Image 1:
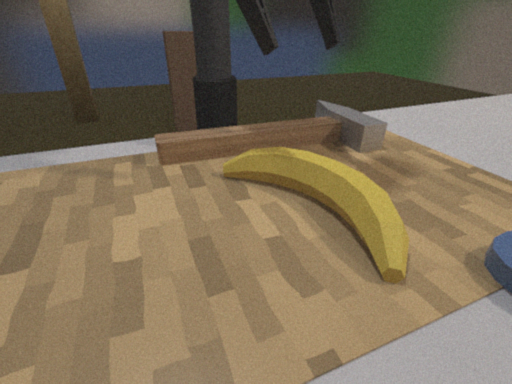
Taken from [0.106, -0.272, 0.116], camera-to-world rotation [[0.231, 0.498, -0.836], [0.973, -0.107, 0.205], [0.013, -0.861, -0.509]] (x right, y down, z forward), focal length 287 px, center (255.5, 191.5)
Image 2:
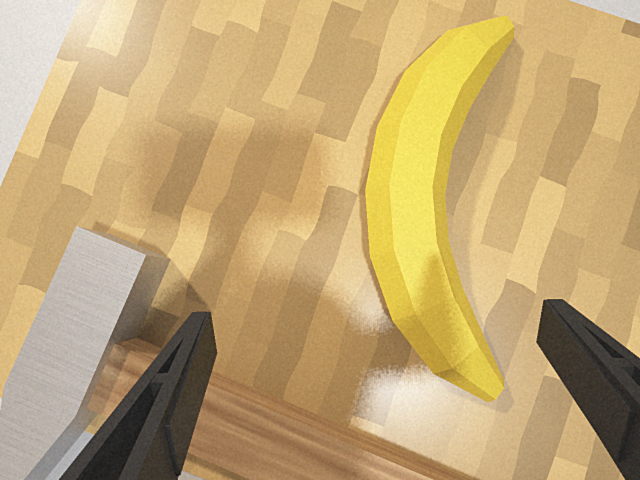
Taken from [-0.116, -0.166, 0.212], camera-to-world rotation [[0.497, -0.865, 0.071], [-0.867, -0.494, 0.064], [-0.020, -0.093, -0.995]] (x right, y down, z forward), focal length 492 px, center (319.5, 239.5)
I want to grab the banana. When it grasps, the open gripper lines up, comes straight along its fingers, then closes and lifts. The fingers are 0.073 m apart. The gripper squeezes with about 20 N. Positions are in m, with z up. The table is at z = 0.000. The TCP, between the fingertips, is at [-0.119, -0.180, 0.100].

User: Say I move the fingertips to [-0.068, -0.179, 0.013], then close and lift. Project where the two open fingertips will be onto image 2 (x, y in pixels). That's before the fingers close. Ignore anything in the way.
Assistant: [325, 203] and [504, 196]

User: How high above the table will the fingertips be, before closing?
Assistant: 0.013 m

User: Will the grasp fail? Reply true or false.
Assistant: false

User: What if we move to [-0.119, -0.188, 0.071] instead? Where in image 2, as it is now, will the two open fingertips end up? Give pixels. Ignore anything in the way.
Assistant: [261, 336] and [519, 327]

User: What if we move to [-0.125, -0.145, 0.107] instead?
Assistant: [54, 278] and [394, 266]

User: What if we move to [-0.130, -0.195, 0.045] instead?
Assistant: [273, 367] and [493, 360]

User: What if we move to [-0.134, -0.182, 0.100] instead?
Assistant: [187, 399] and [515, 388]

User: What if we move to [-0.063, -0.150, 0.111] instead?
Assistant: [215, 40] and [555, 25]

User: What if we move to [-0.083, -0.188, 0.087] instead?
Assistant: [326, 221] and [614, 210]

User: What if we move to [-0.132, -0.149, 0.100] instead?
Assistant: [70, 312] and [390, 301]

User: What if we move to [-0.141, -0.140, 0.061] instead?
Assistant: [95, 319] and [334, 311]
